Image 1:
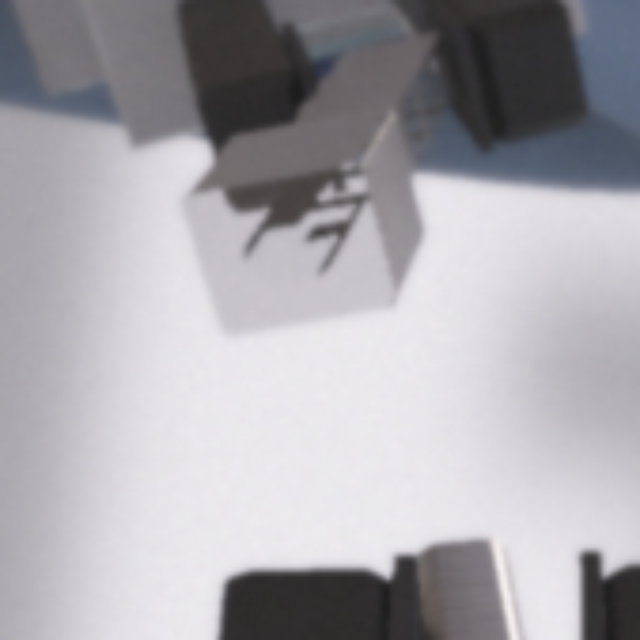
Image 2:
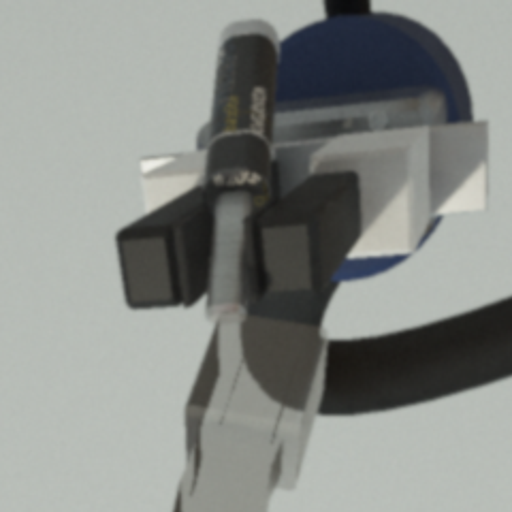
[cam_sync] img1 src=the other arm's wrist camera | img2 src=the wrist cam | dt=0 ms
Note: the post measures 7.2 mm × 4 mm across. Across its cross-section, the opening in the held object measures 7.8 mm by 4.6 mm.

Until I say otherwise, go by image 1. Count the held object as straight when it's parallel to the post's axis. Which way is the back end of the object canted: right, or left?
It's canted right.
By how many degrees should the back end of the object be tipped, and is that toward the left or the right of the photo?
11°, toward the left.
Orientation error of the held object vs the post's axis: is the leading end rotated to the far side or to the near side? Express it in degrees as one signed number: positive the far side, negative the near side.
1
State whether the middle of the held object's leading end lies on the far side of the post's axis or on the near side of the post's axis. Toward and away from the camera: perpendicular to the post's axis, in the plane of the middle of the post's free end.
near side
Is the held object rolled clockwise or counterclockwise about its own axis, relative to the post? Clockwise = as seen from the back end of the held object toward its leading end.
clockwise
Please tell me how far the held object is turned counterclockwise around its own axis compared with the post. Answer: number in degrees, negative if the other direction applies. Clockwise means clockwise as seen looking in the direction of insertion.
-9
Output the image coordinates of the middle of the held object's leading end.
(288, 254)
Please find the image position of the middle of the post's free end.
(460, 557)
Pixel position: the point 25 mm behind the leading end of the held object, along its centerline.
(338, 173)
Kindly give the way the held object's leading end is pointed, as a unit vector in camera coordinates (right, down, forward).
[-0.03, 0.51, -0.86]
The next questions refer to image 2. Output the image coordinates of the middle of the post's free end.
(225, 318)
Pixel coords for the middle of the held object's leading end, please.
(272, 354)
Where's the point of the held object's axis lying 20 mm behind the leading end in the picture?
(240, 450)
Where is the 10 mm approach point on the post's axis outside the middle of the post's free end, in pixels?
(221, 356)
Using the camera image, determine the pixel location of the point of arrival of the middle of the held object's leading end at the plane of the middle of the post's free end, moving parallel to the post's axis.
(278, 229)
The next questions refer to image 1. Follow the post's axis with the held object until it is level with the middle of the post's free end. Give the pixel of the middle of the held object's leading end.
(287, 379)
